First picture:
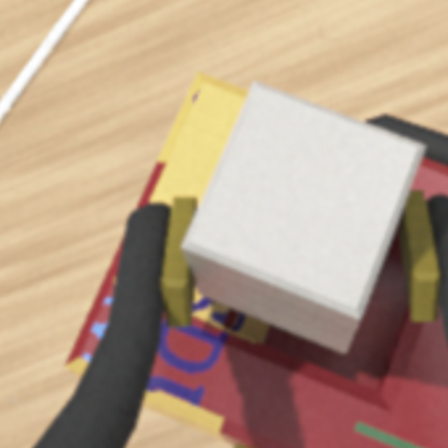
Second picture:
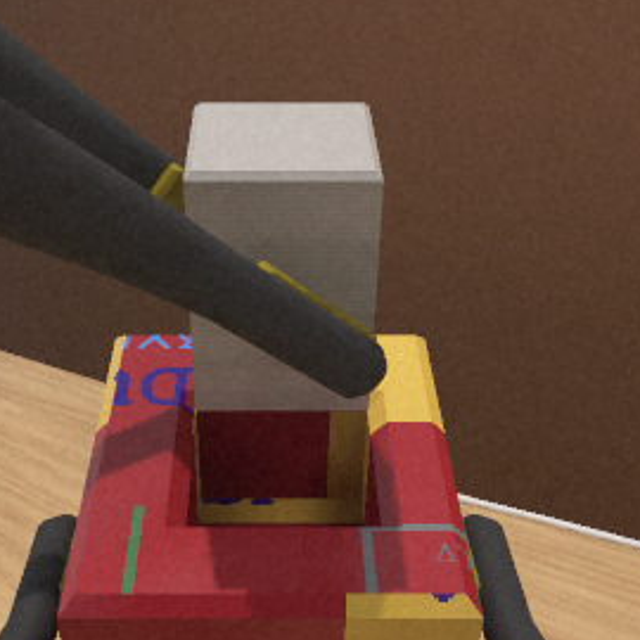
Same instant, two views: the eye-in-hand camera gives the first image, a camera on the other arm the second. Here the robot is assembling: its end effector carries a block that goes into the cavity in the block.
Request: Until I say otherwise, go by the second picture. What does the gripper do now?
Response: Move the block 4 mm toward the viewer. Then guide it straight in.

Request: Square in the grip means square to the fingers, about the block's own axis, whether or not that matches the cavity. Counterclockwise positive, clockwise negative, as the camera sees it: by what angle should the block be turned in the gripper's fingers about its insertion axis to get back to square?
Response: 23.2°

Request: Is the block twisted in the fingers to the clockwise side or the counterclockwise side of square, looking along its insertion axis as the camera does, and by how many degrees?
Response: the clockwise side, 23.2 degrees

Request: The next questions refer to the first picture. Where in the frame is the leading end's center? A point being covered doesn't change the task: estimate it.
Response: [300, 251]

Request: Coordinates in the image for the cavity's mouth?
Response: [332, 277]

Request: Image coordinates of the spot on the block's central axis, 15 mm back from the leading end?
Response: [303, 219]

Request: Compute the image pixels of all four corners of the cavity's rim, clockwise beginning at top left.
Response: [285, 171], [440, 231], [382, 390], [221, 324]

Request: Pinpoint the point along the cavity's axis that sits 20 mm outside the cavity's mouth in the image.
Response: [340, 239]

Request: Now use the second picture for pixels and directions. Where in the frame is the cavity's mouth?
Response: [282, 452]

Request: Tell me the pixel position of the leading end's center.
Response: [281, 366]

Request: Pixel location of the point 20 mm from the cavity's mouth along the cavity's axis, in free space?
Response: [284, 282]

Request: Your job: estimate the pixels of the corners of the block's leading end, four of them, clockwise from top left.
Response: [209, 326], [351, 326], [361, 411], [202, 411]

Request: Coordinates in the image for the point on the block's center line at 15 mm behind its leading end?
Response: [281, 233]

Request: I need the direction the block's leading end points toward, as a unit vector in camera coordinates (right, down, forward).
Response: [0.00, 0.81, 0.59]

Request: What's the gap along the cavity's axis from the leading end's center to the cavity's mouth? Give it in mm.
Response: 8 mm

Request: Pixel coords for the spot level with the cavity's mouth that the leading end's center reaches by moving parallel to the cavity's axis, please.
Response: [280, 429]

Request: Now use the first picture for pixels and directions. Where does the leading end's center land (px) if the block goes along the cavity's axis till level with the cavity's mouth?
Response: [299, 266]
